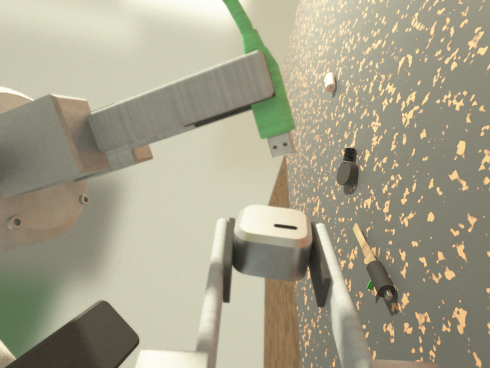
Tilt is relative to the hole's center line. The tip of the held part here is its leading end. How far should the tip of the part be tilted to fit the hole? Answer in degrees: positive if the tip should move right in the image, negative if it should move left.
-23°

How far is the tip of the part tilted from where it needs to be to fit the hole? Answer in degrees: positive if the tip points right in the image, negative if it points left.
+23°

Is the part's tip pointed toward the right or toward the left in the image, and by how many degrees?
Toward the right, 23°

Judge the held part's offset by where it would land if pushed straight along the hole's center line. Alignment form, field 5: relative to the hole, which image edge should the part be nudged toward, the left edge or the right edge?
Right edge

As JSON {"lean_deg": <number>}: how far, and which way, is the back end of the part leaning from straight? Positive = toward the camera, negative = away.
{"lean_deg": -12}

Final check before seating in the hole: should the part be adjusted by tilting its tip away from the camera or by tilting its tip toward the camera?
It should be adjusted by tilting its tip 12° away from the camera.

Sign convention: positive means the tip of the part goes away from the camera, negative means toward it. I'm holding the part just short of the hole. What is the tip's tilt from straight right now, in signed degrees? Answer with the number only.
-12
